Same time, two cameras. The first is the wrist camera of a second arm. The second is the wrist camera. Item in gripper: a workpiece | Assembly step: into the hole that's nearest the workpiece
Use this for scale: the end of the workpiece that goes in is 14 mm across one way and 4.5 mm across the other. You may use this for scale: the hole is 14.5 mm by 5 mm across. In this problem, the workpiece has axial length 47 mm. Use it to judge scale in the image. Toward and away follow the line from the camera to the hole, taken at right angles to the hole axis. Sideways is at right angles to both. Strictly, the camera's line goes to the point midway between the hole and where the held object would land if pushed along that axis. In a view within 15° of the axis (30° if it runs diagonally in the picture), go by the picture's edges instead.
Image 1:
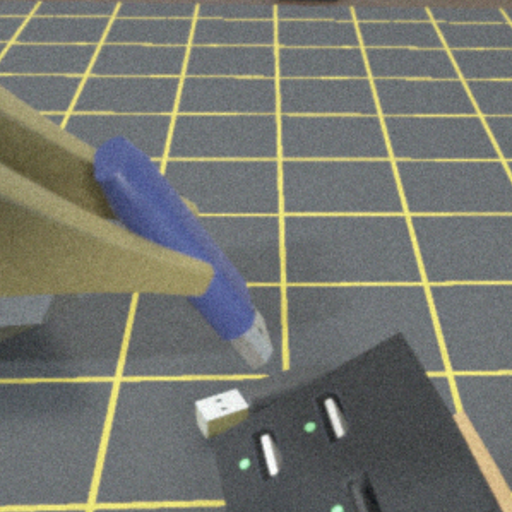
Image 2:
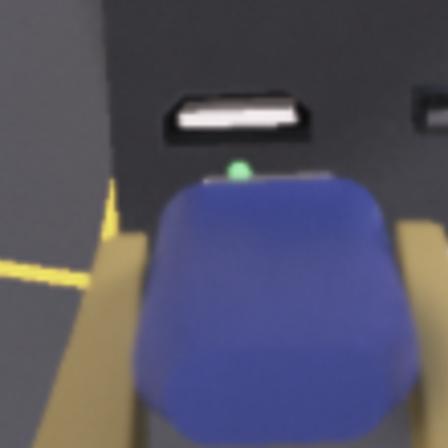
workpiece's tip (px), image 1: [258, 340]
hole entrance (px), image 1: [332, 415]
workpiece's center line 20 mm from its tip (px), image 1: [201, 270]
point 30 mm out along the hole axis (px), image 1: [263, 319]
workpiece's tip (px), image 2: [269, 201]
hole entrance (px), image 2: [236, 119]
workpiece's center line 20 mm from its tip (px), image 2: [272, 266]
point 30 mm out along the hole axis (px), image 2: [218, 177]
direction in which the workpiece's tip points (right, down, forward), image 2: [0.01, -0.11, 0.99]
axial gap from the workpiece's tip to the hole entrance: 29.3 mm
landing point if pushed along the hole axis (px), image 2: [278, 141]
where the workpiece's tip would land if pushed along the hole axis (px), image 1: [327, 433]
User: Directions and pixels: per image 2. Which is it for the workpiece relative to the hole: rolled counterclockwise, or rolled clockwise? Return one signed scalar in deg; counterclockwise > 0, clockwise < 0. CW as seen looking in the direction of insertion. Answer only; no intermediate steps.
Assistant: -1
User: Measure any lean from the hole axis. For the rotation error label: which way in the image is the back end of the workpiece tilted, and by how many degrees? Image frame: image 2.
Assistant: Right, 2°
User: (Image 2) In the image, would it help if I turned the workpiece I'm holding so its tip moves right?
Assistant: Yes
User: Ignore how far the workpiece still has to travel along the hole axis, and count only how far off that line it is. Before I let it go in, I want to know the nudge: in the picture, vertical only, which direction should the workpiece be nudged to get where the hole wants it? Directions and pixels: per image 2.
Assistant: Up
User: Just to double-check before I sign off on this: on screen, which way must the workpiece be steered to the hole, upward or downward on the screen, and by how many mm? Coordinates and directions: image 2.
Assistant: Upward, 2.1 mm
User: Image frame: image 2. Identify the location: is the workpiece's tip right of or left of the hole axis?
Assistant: right
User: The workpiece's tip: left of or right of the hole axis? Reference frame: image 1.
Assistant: left
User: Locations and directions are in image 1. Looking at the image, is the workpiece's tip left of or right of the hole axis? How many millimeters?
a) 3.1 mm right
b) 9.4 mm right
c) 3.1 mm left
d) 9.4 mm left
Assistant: c
